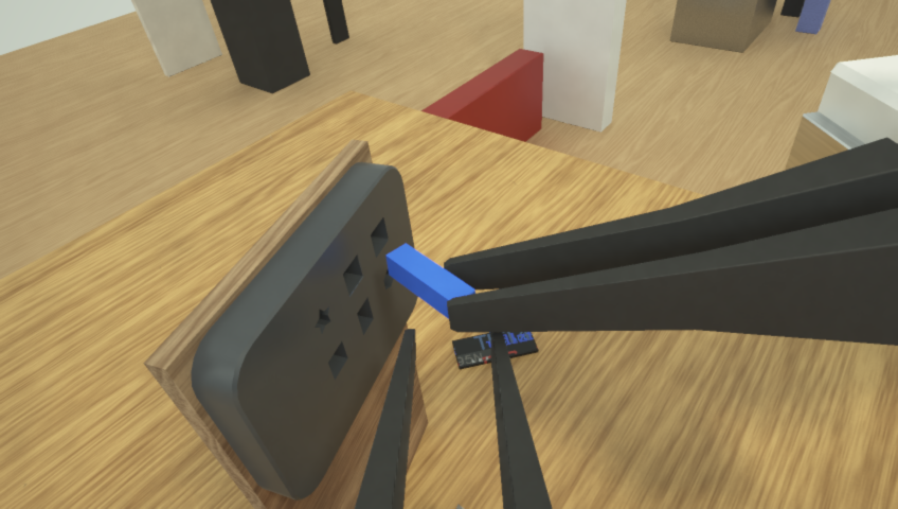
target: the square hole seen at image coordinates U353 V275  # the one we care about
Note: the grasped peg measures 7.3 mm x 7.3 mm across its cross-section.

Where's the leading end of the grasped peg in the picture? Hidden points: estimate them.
(396, 258)

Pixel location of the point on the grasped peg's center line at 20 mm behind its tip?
(444, 292)

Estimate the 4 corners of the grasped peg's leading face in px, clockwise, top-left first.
(385, 254), (405, 242), (408, 262), (388, 274)

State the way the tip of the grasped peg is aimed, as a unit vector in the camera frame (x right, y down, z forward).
[-0.69, -0.44, 0.57]

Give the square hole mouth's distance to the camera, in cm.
15.1 cm

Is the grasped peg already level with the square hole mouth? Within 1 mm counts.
No

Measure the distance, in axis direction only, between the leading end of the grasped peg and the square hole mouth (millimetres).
9.0 mm

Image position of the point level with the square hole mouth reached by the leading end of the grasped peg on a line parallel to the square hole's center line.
(368, 253)

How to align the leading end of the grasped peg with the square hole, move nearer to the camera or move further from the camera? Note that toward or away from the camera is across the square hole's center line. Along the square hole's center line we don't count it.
Nearer

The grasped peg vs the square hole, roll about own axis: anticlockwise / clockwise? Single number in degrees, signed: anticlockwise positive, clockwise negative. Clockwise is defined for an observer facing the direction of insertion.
-2

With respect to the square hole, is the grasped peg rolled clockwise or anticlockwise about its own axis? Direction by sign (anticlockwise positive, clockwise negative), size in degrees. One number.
-2

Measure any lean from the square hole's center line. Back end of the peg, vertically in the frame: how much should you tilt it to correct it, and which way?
19°, up

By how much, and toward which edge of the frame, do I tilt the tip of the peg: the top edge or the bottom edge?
19° toward the bottom edge

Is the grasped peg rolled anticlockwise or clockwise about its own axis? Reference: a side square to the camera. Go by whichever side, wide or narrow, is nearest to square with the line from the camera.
Clockwise

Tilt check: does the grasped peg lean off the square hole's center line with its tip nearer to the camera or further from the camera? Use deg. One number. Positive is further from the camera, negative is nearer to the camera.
+19

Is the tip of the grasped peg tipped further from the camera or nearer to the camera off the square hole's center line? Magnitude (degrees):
Further, 19 degrees
